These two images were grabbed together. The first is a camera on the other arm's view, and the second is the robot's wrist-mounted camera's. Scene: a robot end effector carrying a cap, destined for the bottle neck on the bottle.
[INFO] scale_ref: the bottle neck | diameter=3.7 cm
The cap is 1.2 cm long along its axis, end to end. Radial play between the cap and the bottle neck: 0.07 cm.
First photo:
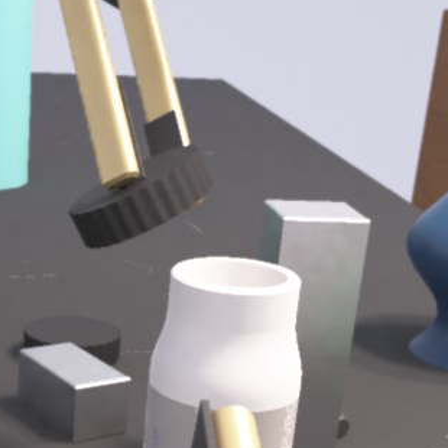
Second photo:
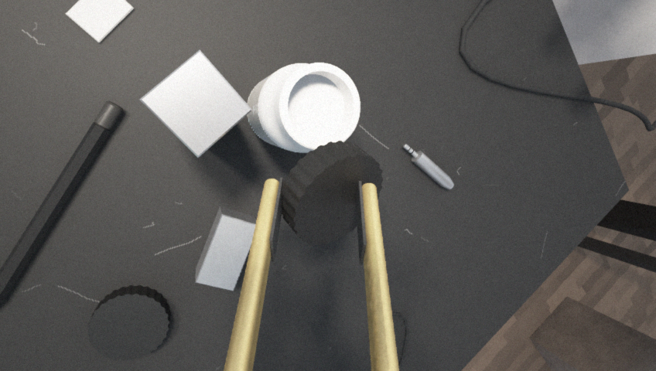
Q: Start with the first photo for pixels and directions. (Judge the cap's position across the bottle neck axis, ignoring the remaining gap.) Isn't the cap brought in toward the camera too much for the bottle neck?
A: No
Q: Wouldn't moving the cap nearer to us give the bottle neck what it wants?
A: Yes
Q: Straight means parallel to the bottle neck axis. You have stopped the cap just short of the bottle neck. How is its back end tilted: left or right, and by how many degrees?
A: Left, 30°
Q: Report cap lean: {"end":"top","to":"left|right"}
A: {"end":"top","to":"left"}
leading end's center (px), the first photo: (148, 213)
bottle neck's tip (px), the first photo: (235, 273)
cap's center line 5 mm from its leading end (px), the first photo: (141, 198)
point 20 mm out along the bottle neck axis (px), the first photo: (243, 205)
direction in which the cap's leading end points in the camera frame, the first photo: [0.46, 0.83, 0.31]
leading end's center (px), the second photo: (324, 186)
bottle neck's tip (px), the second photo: (321, 107)
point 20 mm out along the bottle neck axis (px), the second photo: (338, 105)
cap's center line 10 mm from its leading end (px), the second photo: (338, 200)
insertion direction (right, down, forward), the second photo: [-0.33, -0.17, 0.93]
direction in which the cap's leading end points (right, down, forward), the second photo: [-0.56, -0.53, 0.64]
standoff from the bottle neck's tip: 11.8 mm
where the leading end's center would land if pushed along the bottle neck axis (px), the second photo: (316, 182)
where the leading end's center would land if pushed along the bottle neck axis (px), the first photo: (145, 251)
